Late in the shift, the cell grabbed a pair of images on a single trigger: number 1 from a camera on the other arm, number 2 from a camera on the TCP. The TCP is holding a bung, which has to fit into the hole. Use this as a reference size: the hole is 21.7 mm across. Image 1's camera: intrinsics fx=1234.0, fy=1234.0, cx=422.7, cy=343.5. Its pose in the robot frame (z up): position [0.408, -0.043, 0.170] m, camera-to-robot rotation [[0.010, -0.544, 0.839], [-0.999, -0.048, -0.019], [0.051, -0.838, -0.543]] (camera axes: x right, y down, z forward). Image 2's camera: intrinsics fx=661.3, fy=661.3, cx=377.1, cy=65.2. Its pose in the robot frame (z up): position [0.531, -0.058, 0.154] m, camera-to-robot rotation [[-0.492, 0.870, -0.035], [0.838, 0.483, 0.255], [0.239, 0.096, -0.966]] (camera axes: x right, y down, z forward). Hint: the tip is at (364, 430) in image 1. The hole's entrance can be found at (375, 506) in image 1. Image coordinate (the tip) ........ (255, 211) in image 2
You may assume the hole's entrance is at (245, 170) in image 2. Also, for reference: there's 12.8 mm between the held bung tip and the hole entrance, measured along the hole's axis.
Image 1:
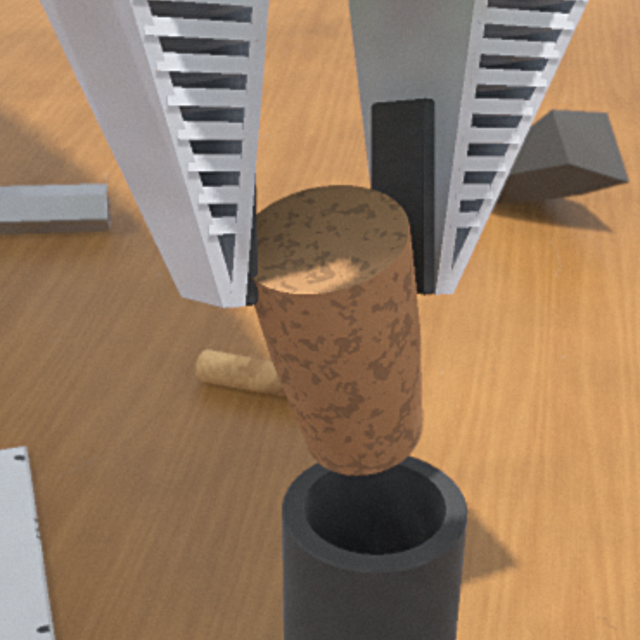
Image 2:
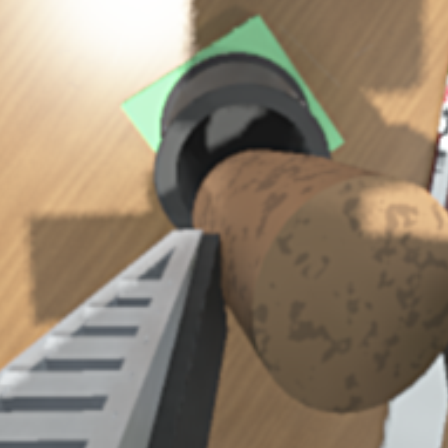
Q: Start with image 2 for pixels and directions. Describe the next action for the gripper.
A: Swing the bung's tail end 14° left and 2° away from the camera, pivoting on its tip. Move the bung 0.29 cm toward the camera. Then push it straight in.

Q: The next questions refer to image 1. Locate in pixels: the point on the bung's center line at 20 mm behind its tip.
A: (343, 331)

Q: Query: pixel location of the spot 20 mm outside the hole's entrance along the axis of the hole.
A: (379, 398)

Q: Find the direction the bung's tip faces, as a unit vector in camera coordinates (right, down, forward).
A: [0.11, 0.72, 0.68]

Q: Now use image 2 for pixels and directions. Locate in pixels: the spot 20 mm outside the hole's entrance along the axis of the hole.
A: (252, 208)

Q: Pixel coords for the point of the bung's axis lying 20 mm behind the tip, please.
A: (304, 247)

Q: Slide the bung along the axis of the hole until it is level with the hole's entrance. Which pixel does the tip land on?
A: (250, 187)

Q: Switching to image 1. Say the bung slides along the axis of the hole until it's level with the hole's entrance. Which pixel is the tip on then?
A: (362, 496)

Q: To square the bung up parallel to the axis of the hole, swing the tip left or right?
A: left

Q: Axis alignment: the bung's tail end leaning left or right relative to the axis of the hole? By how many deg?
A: 9° left

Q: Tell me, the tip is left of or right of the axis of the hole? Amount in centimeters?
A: 0.20 cm left

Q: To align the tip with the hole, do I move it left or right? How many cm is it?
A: 0.20 cm right
